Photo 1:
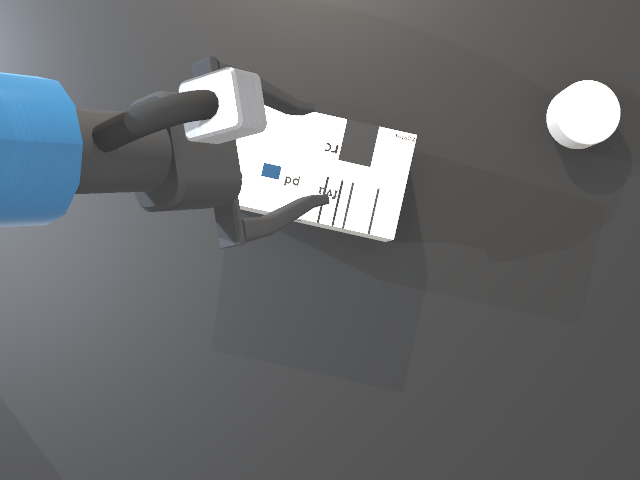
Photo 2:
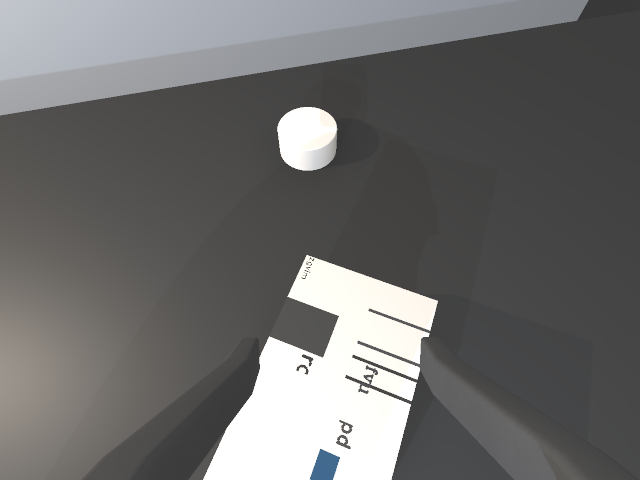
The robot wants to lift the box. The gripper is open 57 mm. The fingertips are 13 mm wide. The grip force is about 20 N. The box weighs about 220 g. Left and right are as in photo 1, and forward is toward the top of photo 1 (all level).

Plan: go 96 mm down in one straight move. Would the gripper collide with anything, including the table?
Yes
